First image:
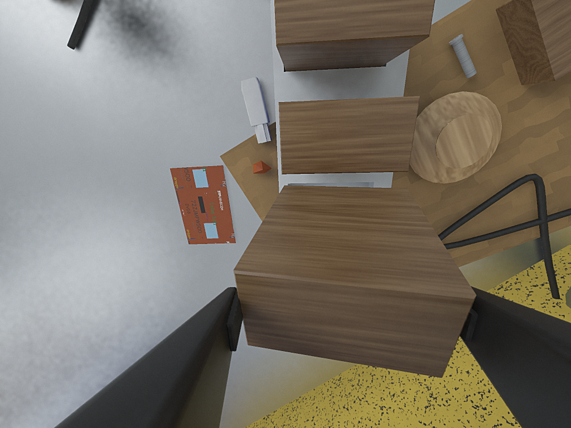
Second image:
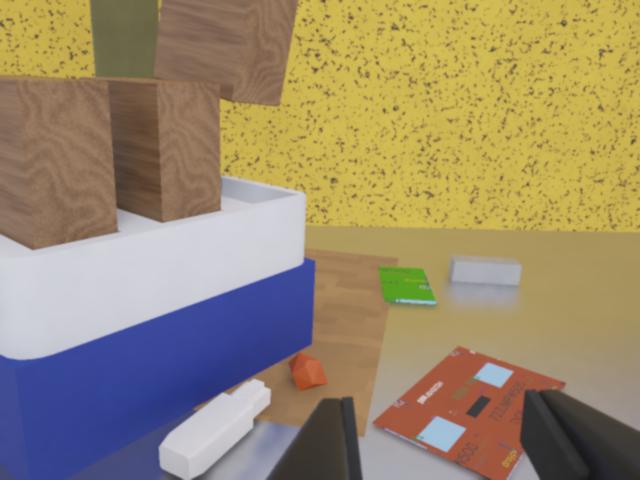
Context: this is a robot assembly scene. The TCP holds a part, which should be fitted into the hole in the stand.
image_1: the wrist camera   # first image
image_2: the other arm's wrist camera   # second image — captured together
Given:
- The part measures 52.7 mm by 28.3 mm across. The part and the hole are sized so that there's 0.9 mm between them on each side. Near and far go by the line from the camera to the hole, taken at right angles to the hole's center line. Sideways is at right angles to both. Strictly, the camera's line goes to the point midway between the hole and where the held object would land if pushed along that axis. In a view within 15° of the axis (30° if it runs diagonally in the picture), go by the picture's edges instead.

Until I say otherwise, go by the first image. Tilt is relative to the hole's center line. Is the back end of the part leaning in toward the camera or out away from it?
away

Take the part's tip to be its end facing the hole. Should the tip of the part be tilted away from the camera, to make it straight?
Yes

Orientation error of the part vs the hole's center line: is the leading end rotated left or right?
Right

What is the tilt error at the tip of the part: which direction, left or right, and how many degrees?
Right, 9°

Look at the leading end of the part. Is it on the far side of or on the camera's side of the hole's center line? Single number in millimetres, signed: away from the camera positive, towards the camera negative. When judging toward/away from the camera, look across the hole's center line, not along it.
-11

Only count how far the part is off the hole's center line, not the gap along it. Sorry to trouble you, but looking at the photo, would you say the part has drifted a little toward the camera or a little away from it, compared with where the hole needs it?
toward

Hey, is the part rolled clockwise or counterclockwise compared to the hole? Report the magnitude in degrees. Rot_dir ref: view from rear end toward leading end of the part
0°
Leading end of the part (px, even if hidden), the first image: [340, 214]
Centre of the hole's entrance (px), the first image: [329, 205]
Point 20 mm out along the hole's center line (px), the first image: [332, 216]
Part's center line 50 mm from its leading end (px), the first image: [340, 292]
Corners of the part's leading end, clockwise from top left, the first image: [285, 185], [405, 189], [395, 242], [288, 235]
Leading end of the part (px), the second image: [215, 92]
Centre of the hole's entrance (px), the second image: [236, 189]
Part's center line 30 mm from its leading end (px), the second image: [225, 21]
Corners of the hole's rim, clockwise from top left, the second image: [175, 184], [222, 177], [298, 194], [253, 204]
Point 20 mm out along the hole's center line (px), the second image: [236, 148]
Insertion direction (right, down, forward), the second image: [-0.04, 0.96, 0.29]
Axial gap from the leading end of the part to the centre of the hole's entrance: 46 mm
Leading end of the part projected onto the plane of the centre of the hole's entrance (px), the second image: [216, 192]
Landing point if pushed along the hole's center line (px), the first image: [330, 187]
